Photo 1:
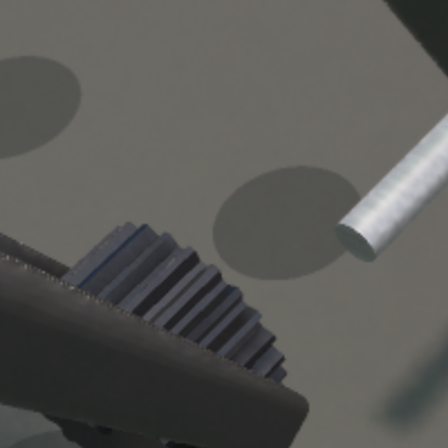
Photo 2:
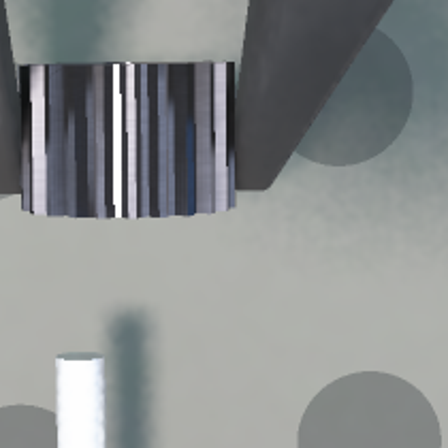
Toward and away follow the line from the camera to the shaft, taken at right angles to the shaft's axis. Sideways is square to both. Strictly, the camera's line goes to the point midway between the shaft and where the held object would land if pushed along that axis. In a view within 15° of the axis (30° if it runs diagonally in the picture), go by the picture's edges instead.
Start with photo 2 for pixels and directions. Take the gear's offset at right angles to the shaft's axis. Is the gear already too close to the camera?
Yes
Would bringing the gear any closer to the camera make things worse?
Yes
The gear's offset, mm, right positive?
5.8 mm
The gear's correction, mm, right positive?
-5.8 mm
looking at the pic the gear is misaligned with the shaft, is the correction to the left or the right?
to the left
